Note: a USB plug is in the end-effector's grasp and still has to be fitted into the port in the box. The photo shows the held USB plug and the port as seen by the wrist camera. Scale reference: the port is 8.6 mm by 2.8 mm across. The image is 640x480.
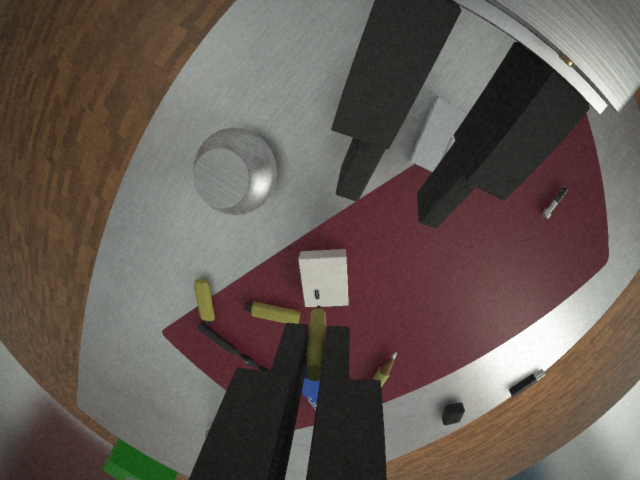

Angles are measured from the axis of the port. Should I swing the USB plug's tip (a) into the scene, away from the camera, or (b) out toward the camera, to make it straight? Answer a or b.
b
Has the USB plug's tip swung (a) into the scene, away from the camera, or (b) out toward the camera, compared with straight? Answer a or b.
a
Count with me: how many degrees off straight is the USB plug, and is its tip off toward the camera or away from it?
2 degrees, away from the camera.
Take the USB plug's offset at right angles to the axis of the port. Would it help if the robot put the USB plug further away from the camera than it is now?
Yes
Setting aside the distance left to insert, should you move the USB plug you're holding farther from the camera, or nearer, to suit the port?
Farther
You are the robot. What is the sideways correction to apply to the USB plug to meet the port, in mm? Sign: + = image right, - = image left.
-2 mm
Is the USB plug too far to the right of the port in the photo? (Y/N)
Y
